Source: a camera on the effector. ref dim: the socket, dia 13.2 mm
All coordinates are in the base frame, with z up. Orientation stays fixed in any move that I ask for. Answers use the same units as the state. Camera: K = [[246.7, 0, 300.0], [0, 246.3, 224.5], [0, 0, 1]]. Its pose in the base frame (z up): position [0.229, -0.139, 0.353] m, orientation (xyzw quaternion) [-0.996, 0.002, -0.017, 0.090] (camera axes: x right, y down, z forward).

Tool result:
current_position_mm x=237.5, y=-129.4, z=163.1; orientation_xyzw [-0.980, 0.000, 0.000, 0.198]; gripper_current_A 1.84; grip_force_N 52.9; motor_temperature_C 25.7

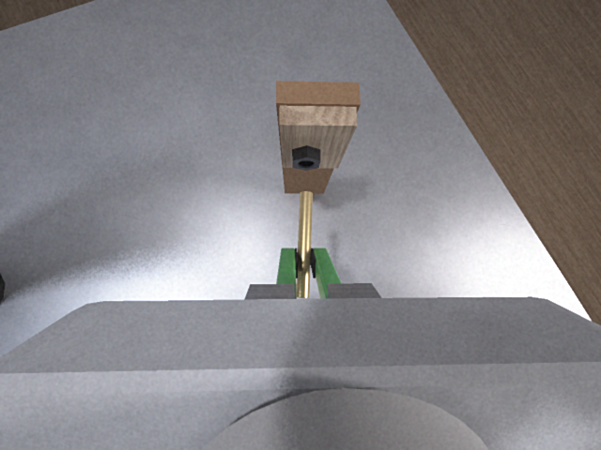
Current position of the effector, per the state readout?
x=237.5, y=-129.4, z=163.1

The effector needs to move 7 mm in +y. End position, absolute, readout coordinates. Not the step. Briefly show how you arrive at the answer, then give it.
Now at x=237.5, y=-129.4, z=163.1
Move by x=0.0, y=7.0, z=0.0
x: 237.5 + 0.0 = 237.5
y: -129.4 + 7.0 = -122.4
z: 163.1 + 0.0 = 163.1
So: x=237.5, y=-122.4, z=163.1
